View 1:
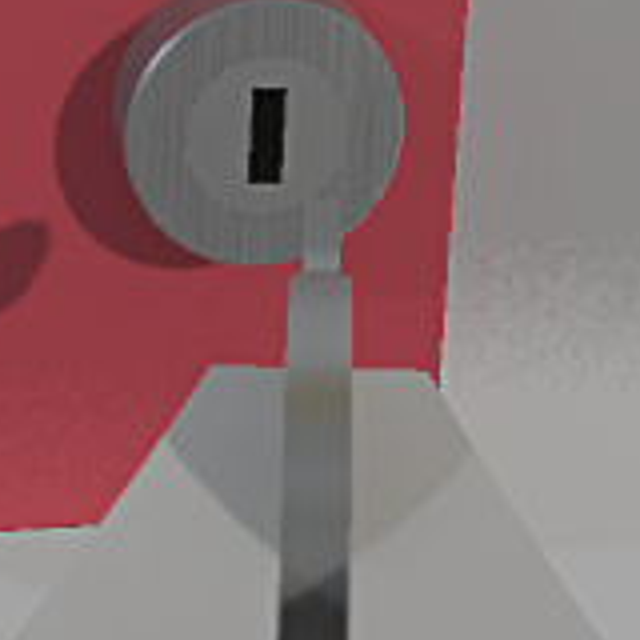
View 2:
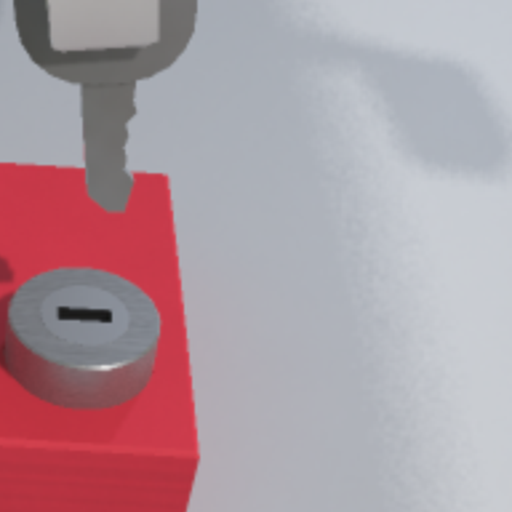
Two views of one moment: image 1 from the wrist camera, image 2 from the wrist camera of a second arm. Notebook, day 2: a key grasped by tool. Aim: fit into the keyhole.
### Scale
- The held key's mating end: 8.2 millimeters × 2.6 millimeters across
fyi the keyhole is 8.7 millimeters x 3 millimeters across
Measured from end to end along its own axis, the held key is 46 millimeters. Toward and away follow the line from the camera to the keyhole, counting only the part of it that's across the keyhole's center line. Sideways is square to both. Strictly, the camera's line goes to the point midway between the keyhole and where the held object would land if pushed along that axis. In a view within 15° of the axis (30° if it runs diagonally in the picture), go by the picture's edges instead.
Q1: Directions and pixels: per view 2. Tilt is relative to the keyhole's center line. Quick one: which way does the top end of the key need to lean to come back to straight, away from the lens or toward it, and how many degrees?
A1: Toward the lens, 11°
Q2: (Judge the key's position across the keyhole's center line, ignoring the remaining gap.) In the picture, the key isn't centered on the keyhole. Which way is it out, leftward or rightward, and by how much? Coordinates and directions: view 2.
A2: Rightward, 2.3 mm
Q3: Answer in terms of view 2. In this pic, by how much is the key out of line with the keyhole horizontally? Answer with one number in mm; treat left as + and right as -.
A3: -2.3 mm
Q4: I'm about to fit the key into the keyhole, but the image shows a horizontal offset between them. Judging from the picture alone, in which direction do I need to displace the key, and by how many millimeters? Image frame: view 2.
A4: Left, 2.3 mm.
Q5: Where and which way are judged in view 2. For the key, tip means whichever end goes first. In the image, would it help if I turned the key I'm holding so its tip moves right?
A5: No
